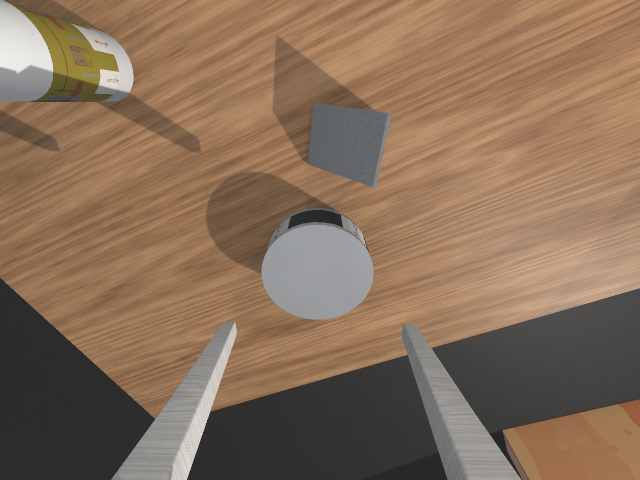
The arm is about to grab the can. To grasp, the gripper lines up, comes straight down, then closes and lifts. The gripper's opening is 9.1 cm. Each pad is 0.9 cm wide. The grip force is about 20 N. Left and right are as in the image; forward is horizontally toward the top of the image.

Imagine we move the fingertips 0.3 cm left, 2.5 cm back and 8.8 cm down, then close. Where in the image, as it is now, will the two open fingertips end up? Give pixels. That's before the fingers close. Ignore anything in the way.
(264, 276) and (369, 277)

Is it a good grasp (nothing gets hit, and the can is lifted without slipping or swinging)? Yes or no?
Yes
